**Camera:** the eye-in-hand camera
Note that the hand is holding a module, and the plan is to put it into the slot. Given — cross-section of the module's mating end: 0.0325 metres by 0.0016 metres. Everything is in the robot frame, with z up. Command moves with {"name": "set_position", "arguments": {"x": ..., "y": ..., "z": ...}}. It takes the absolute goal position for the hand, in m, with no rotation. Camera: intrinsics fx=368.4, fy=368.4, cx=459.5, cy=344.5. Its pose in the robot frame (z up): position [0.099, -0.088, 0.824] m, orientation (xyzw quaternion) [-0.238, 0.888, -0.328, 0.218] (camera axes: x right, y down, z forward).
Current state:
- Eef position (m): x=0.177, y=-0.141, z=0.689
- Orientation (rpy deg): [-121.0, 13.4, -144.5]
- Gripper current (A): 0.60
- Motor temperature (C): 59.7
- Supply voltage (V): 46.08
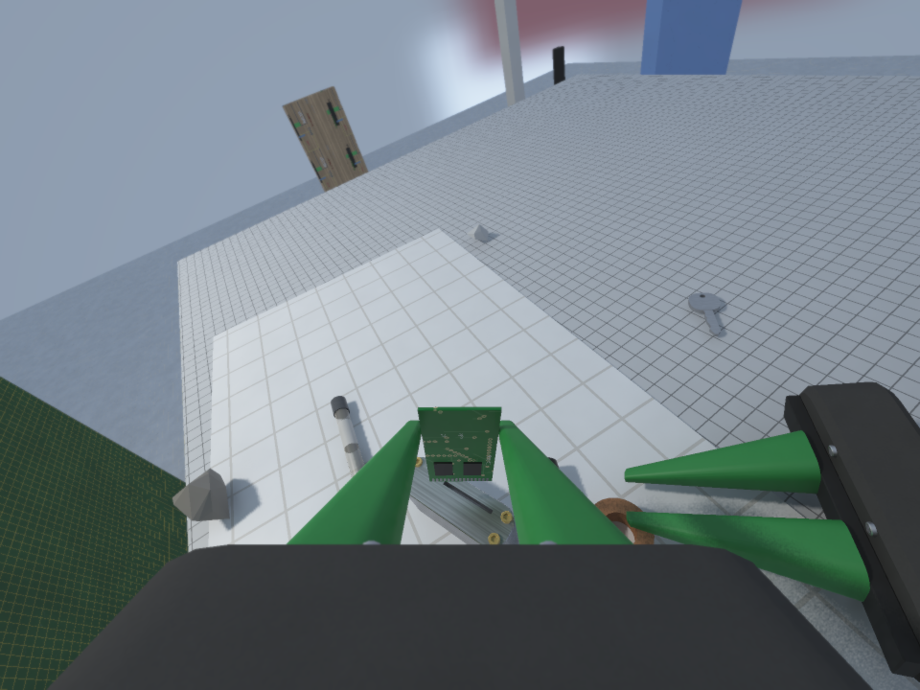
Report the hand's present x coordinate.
0.177

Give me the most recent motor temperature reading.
59.7 C

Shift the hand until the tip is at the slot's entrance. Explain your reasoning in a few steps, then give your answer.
Now at x=0.177, y=-0.141, z=0.689
Move by x=0.000, y=0.001, z=-0.019
x: 0.177 + 0.000 = 0.177
y: -0.141 + 0.001 = -0.140
z: 0.689 - 0.019 = 0.670
So: {"name": "set_position", "arguments": {"x": 0.177, "y": -0.140, "z": 0.670}}

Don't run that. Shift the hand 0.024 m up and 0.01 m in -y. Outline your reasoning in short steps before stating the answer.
Now at x=0.177, y=-0.141, z=0.689
Move by x=0.000, y=-0.010, z=0.024
x: 0.177 + 0.000 = 0.177
y: -0.141 - 0.010 = -0.151
z: 0.689 + 0.024 = 0.713
So: {"name": "set_position", "arguments": {"x": 0.177, "y": -0.151, "z": 0.713}}
